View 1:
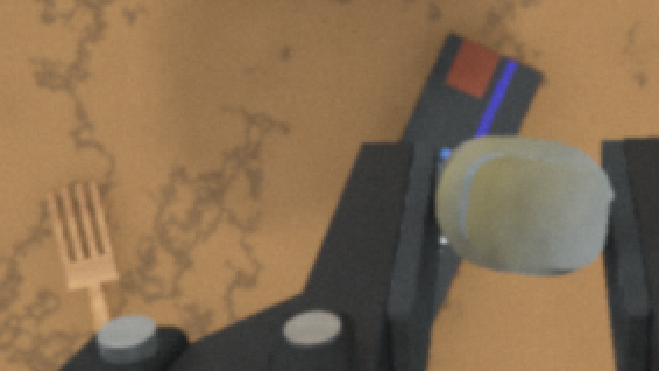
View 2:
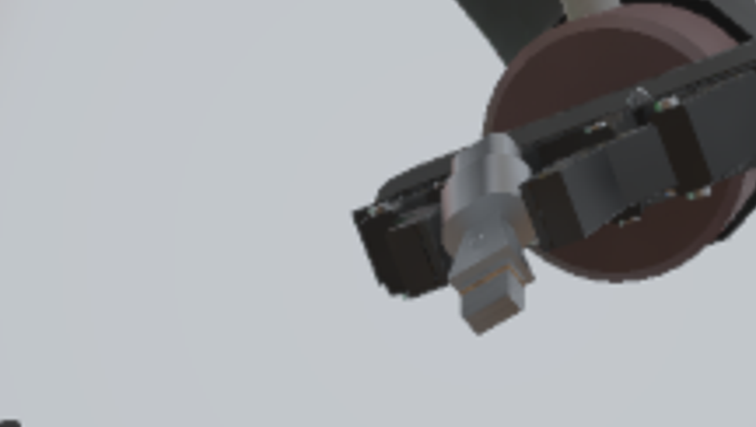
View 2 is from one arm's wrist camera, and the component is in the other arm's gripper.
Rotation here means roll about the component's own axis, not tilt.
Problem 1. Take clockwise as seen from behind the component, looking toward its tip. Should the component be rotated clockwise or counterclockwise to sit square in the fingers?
Counterclockwise

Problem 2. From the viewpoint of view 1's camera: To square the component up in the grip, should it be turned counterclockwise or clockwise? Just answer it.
Counterclockwise

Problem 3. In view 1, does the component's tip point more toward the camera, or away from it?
Away

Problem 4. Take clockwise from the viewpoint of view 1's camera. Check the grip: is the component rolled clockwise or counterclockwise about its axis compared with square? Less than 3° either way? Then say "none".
Clockwise

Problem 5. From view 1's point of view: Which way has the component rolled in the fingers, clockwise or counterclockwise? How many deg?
Clockwise, 8°
